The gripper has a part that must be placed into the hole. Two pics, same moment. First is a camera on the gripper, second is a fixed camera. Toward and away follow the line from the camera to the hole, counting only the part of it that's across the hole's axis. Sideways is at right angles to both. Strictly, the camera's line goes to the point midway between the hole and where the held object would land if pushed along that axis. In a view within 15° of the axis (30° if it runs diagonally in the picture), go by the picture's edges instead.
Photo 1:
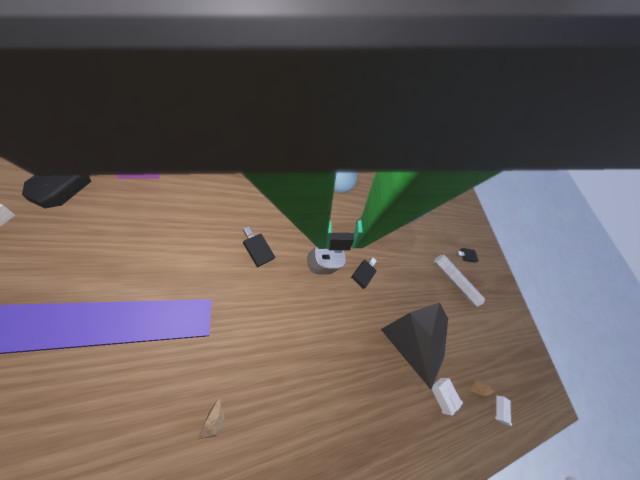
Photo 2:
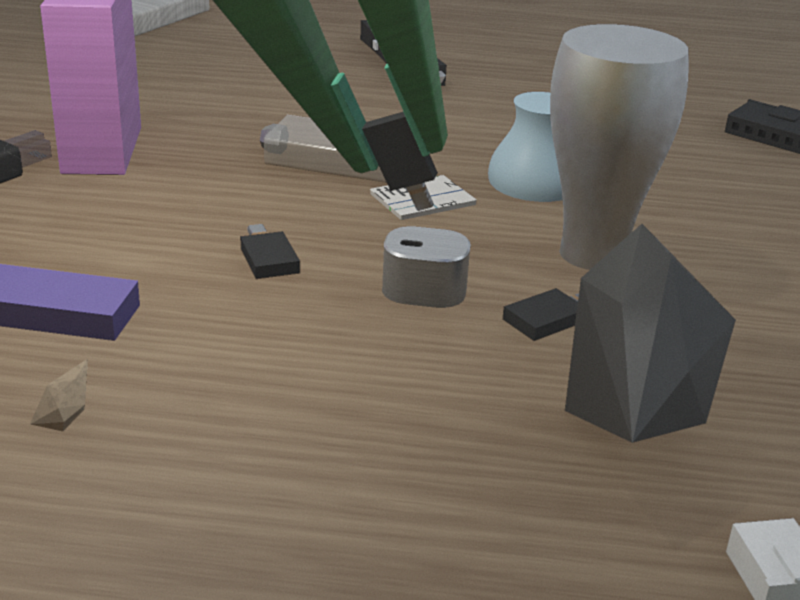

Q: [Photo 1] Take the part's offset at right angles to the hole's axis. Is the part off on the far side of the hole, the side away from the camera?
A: Yes

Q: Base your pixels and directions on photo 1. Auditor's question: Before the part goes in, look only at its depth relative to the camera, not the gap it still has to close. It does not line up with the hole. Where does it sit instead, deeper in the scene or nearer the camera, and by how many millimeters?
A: Deeper in the scene, 3 mm

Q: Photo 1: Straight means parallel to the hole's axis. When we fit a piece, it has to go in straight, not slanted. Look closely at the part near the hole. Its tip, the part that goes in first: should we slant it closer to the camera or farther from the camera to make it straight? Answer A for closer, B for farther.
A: A

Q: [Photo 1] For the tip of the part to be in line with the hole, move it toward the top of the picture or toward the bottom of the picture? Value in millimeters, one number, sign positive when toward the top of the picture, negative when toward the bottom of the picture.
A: 2

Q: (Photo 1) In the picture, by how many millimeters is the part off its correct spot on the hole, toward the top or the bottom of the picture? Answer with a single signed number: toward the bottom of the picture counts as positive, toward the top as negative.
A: +2 mm
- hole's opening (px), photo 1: (326,256)
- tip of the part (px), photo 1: (338,251)
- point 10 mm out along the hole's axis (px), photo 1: (332,252)
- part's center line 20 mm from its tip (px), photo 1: (340,242)
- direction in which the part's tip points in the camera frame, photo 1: [-0.01, 0.34, 0.94]
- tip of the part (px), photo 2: (425,207)
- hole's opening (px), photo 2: (411,243)
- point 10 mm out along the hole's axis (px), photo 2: (413,214)
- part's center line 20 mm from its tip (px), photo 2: (400,151)
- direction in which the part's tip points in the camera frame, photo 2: [0.38, 0.80, 0.46]
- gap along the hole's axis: 13 mm
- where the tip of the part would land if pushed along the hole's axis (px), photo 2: (423,244)
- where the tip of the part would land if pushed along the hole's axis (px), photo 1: (330,257)
